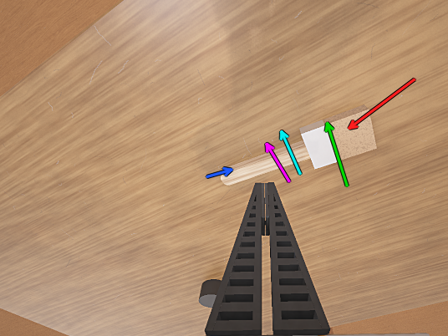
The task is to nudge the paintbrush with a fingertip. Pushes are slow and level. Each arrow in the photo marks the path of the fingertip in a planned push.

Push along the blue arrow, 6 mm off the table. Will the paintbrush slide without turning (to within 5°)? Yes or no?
Yes

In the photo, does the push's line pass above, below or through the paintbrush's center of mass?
Through it

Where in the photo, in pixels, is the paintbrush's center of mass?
(308, 148)

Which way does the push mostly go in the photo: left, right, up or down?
right
